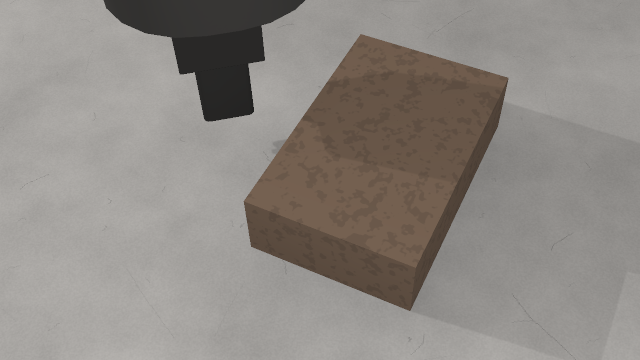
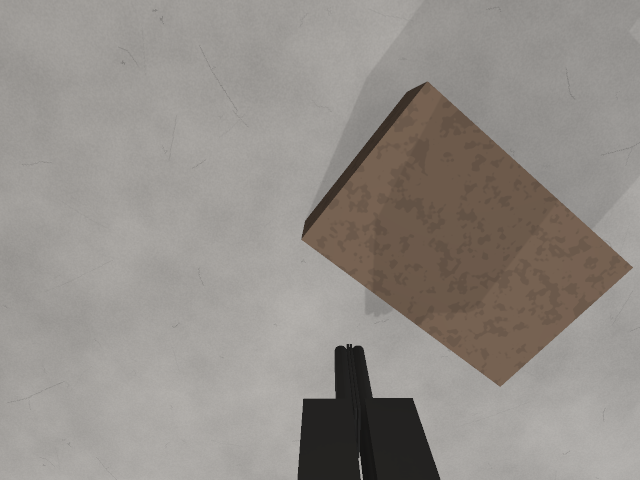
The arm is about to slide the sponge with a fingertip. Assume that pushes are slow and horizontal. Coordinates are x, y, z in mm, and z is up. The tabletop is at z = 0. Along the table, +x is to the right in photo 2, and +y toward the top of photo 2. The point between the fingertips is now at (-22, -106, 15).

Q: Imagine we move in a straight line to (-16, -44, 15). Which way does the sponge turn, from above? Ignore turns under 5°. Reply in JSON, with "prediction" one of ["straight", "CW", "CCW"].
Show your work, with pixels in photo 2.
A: The push goes from (348, 364) to (366, 223).
In photo 2, it goes mostly up.
The center of mass is at (454, 242).
The push's line passes left of the center of mass.
Pushing up, left of the center of mass, turns it clockwise.
Answer: {"prediction": "CW"}
